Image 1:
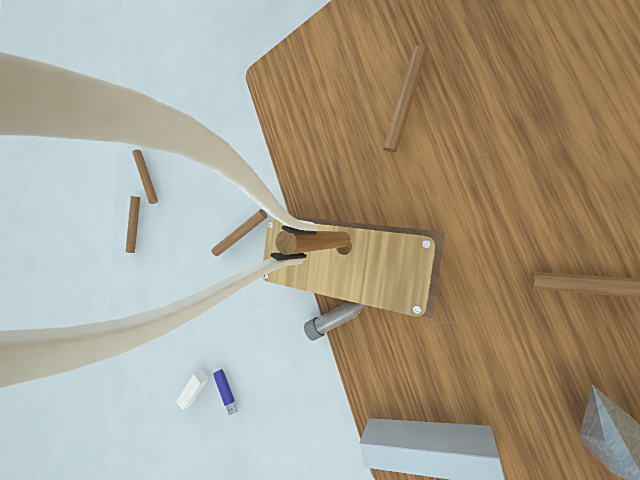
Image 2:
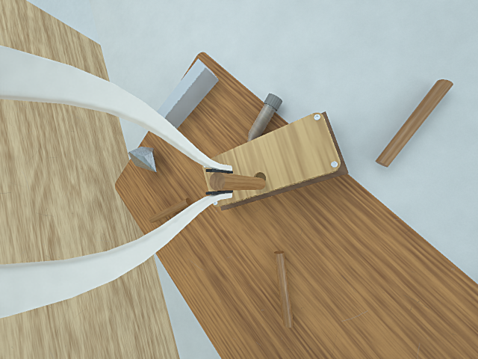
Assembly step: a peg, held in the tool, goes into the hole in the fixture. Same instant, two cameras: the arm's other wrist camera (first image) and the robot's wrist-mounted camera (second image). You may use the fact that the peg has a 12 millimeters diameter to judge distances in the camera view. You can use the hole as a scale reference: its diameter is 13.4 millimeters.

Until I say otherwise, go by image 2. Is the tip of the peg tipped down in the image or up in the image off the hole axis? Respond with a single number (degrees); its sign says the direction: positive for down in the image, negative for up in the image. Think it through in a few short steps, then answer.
Tip at (259, 183)
50 mm back along its center line: (239, 182)
If it were straight, that would be at (239, 183)
The difference has a component of 1.3 px up in the image
At about 1.27 px/mm, that's 1.3 / 1.27 = 1.0 mm
Its rear end leans asin(1.0 / 50) = 1° that way, so its tip points down in the image
Answer: 1
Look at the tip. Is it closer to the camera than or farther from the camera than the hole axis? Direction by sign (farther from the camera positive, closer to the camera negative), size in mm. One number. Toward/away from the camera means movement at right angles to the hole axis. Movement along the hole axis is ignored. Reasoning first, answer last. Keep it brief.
Image 2: tip at (259, 183), hole at (259, 178)
Image 1: tip at (342, 239), hole at (343, 246)
Let g be the gap along the axis, d the offset away from image 2's camera, and s the offset downward in image 2
s ≈ 5.3 mm
In image 2 it looks -0.5 mm out along the axis: 0.32 g + 0.95 d - 0.04 s = -0.5
In image 1 it looks 0.3 mm out along the axis: 0.33 g - 0.81 d - 0.48 s = 0.3
Solving: g = 4.3 mm, d = -1.8 mm
Answer: -1.8
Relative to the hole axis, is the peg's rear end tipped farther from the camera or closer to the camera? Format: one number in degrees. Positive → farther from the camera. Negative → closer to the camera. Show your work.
If it were straight, the peg would be seen about 18° from end-on
It's seen about 19° from end-on
Its rear end leans 19 - 18 = 1° farther from the camera, so its tip points closer to the camera
Answer: 1
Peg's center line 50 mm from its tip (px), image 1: (315, 240)
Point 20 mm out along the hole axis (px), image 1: (334, 247)
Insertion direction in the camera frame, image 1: [0.43, -0.01, 0.90]
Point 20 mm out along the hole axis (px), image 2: (253, 178)
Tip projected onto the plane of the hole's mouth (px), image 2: (261, 183)
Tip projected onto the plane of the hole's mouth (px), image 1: (344, 239)
